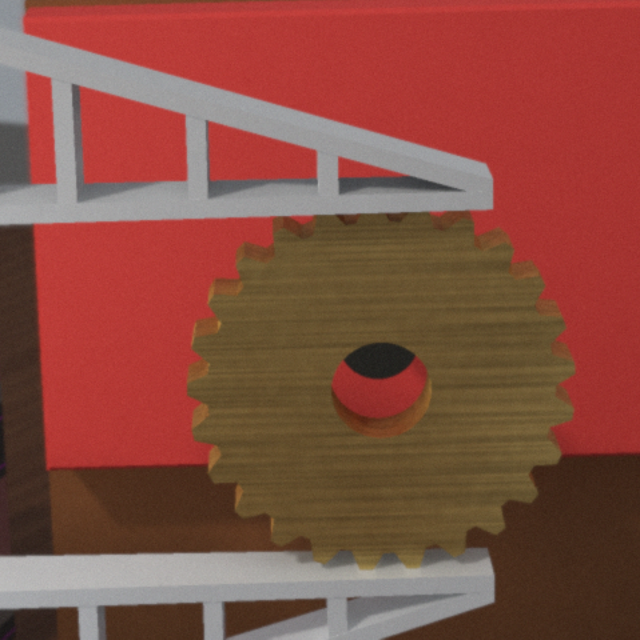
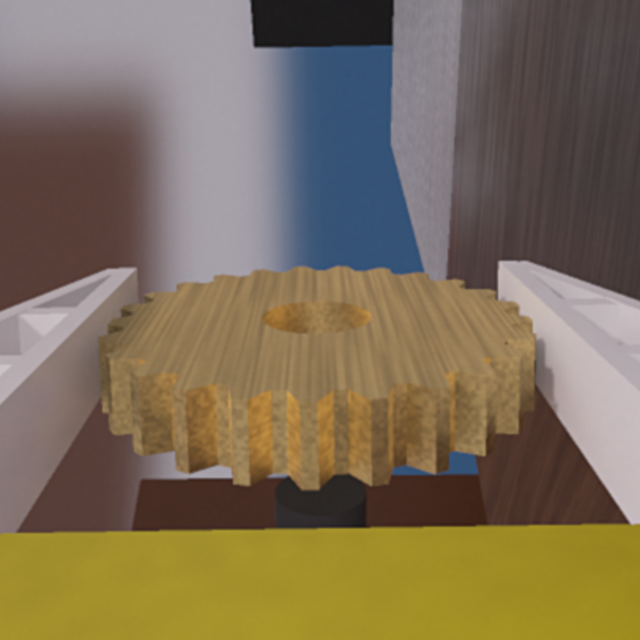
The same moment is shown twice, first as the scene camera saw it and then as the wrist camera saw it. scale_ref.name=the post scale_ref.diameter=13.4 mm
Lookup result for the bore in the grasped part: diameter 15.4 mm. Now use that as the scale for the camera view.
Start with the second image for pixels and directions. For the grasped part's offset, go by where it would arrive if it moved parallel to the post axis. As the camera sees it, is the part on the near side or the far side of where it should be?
the near side

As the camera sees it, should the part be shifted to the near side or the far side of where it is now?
the far side

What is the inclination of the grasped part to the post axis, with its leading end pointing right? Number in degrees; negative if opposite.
0

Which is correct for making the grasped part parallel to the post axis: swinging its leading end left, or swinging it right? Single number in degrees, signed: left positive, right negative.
0

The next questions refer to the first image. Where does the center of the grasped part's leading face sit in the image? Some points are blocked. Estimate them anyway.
[378, 371]

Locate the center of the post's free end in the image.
[378, 340]

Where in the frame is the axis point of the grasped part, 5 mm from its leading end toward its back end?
[379, 381]

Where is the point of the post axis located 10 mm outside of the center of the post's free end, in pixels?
[381, 358]

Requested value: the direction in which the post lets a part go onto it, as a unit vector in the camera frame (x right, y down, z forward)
[0.00, -0.24, 0.97]

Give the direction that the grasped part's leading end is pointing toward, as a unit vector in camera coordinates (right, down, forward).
[0.00, -0.24, 0.97]

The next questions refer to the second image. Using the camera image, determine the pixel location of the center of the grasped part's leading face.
[317, 382]

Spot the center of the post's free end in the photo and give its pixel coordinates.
[320, 490]

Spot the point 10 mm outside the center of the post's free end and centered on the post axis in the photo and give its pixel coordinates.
[319, 426]

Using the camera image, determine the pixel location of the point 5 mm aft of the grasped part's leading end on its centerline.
[317, 348]

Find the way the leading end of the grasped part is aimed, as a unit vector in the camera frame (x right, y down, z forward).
[0.02, 0.99, 0.14]

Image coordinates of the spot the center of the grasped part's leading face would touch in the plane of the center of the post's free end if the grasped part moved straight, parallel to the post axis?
[320, 494]

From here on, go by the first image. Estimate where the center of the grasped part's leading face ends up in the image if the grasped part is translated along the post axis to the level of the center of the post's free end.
[373, 340]
